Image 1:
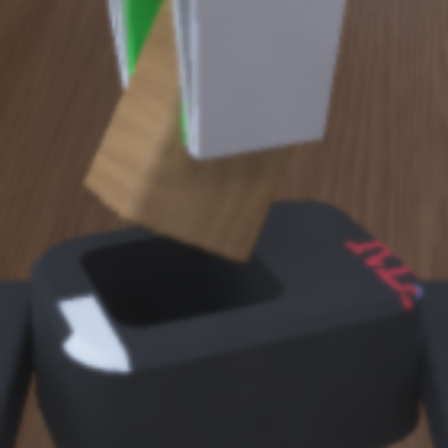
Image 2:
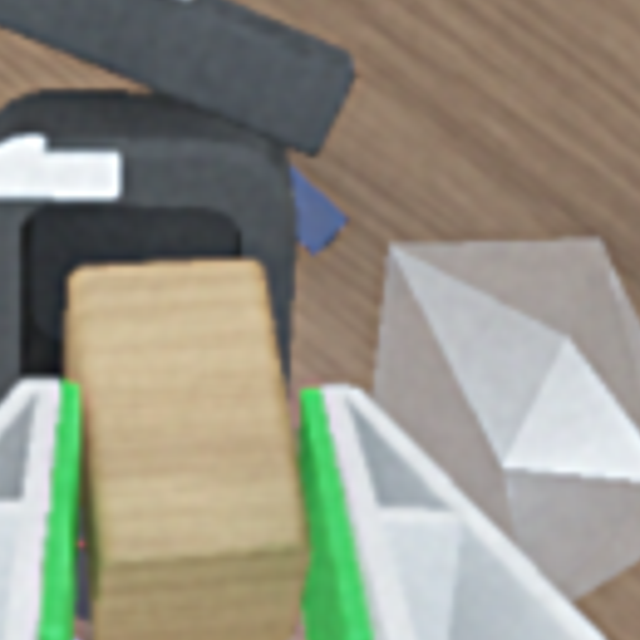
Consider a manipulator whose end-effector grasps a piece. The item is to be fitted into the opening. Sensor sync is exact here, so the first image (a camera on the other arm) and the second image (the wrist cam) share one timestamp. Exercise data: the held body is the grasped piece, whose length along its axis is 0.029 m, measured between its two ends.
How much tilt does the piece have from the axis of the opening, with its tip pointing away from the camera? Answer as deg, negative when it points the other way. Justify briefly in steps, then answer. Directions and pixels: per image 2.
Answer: If it were straight, the piece would be seen about 23° from end-on
It's seen about 53° from end-on
Its rear end leans 53 - 23 = 30° farther from the camera, so its tip points closer to the camera
Answer: -30
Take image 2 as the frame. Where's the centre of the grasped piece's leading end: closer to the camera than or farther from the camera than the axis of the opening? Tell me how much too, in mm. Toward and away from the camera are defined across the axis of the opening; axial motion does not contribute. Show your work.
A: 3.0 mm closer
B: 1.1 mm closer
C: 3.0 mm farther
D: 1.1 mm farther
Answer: Image 2: tip at [161, 321], opening at [128, 308]
Image 1: tip at [162, 224], opening at [179, 273]
Let g be the gap along the axis, d the offset away from image 2's camera, and s the offset to the right in image 2
s ≈ 3.0 mm
In image 2 it looks 0.9 mm out along the axis: 0.38 g + 0.92 d - 0.02 s = 0.9
In image 1 it looks 5.7 mm out along the axis: 0.89 g + 0.14 d + 0.44 s = 5.7
Solving: g = 5.1 mm, d = -1.1 mm
Answer: B
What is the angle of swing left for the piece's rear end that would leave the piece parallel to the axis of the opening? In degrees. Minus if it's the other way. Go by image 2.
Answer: 9
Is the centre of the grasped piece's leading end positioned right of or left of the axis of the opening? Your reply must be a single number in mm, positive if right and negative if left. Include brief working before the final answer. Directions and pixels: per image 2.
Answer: Tip at [161, 321], opening at [128, 308]
Gap along the axis ≈ 5.1 mm
Pushed straight in, it lands at [162, 300]
Its miss has a component of 32.7 px right
Scale that way ≈ 10.82 px/mm
Offset = 32.7 / 10.82 = 3.0 mm
Answer: 3.0
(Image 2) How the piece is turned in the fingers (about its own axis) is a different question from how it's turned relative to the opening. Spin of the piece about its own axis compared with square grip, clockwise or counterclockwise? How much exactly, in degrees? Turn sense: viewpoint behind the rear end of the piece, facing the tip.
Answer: Clockwise, 1°
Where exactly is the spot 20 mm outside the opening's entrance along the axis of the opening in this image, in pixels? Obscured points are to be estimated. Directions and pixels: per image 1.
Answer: [175, 112]
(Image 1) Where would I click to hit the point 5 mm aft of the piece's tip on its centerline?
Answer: [179, 184]
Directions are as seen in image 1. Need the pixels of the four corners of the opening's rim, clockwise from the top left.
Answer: [73, 252], [228, 223], [294, 296], [121, 332]
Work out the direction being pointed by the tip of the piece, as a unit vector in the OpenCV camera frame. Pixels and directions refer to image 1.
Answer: [-0.39, 0.91, -0.12]
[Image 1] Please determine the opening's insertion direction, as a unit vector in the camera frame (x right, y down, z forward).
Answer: [0.01, 0.98, 0.21]
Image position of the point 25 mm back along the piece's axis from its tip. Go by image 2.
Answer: [195, 560]
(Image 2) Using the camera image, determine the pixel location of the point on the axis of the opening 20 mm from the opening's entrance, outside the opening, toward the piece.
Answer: [121, 400]
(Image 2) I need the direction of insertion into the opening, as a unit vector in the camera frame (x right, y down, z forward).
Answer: [0.02, -0.45, 0.90]
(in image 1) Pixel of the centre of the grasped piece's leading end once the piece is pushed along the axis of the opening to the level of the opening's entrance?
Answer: [163, 263]
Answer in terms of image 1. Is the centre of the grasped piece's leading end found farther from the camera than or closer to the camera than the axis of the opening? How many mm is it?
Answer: Farther, 2.6 mm
